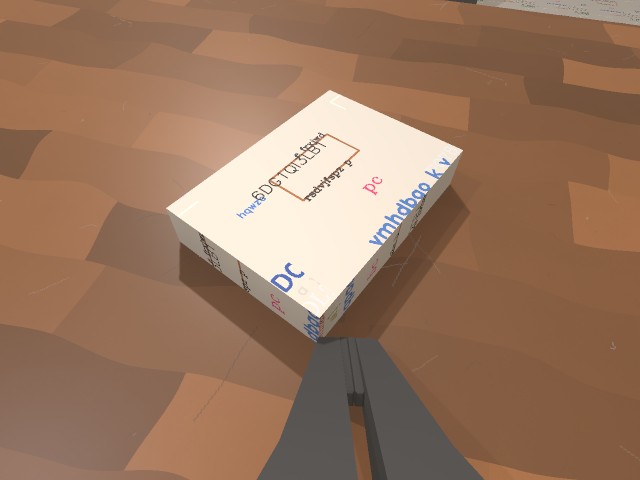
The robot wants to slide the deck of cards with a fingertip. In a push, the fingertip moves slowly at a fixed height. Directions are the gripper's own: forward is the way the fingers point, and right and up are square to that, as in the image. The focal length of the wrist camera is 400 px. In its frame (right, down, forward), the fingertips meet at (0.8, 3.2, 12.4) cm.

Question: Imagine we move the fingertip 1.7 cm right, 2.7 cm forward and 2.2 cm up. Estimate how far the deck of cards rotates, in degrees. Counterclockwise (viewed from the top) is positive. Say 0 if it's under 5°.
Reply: 0

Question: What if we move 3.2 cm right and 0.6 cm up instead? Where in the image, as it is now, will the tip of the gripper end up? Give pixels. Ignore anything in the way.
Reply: (453, 327)

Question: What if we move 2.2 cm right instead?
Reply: (416, 344)
